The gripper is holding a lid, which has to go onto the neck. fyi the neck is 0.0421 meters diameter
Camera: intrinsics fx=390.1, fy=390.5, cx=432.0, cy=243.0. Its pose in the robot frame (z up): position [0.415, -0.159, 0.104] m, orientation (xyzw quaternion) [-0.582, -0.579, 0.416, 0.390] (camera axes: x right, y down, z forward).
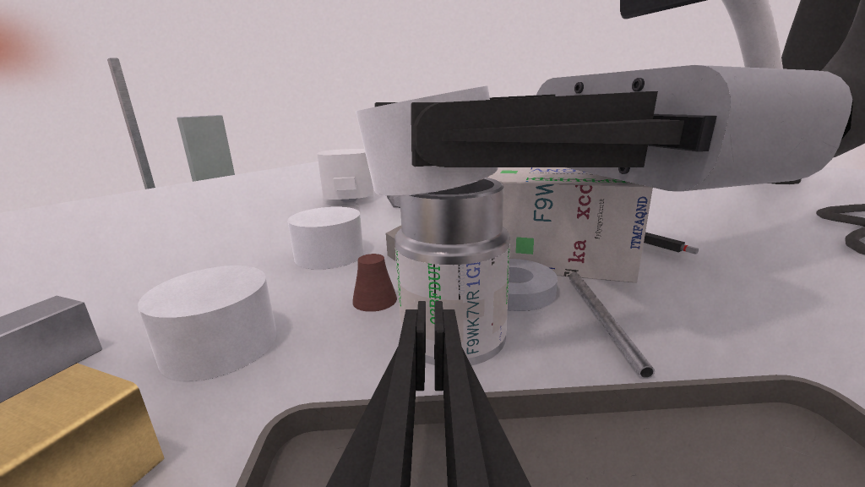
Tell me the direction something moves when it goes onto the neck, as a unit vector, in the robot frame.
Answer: [0.00, 0.00, -1.00]
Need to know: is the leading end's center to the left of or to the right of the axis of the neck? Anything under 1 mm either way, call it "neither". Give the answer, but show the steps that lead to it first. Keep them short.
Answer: Leading end at [435, 178], neck at [451, 184]
Gap along the axis ≈ 3.7 mm
Pushed straight on, it lands at [435, 187]
Its miss has a component of 15.2 px left
Scale that way ≈ 2.51 px/mm
Offset = 15.2 / 2.51 = 6.1 mm
=> left
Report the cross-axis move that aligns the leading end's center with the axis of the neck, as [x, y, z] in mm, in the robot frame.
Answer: [-4.9, 6.1, 0.0]
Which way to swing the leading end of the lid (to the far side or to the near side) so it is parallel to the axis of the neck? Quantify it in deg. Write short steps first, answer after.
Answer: If it were straight, the lid would be seen about 79° from end-on
It's seen about 80° from end-on
Its rear end leans 80 - 79 = 1° to the far side, so its leading end points to the near side
=> far side, 1°
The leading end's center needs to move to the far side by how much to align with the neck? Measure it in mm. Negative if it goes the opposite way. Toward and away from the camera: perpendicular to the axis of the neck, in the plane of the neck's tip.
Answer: +4.9
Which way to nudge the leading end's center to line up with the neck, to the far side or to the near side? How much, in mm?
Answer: far side, 4.9 mm
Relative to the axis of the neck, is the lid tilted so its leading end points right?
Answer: yes
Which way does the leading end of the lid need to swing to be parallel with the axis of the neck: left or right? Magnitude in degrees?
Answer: left, 8°
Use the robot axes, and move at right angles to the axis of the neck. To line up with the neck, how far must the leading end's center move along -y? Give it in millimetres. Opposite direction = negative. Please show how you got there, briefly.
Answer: Move right ≈ 6.0 mm, along [0.00, 1.00, 0.00]
Move to the far side ≈ 4.9 mm, along [-1.00, 0.00, 0.00]
y: 6.0 × 1.0 + 4.9 × 0.0 = 6.0 mm
=> -6.0
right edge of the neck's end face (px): [501, 183]
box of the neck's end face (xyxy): [401, 175, 501, 196]
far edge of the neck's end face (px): [450, 175]
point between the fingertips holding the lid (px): [391, 130]
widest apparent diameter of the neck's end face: 100 px
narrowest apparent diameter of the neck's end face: 21 px
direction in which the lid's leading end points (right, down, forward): [0.18, 0.92, 0.34]
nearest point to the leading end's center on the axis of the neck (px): [450, 175]
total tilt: 8°
